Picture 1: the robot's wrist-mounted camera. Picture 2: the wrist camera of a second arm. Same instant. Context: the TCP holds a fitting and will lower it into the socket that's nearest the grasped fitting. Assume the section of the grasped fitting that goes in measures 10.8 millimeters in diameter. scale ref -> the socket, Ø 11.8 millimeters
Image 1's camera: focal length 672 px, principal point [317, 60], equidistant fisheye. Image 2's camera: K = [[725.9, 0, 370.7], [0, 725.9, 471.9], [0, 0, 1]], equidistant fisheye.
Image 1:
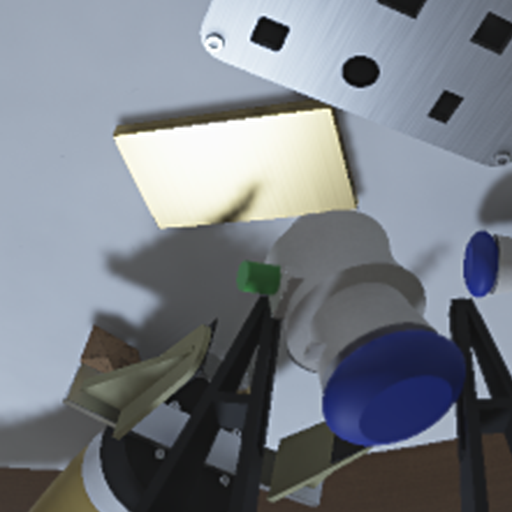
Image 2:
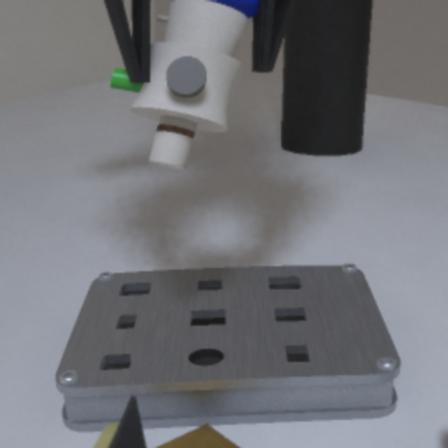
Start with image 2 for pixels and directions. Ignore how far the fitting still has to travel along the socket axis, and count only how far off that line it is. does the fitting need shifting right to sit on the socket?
yes

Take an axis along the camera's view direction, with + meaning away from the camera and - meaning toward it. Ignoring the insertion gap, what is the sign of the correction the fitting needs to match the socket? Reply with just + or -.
+

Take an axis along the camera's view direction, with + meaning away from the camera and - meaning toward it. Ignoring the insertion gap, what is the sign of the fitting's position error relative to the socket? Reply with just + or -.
-

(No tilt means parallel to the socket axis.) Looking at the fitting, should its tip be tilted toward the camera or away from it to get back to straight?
away

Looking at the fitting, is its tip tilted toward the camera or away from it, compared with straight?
toward

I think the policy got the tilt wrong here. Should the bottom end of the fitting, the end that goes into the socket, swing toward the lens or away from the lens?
away

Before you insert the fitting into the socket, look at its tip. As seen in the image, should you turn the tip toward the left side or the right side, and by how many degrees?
The right side, 15 degrees
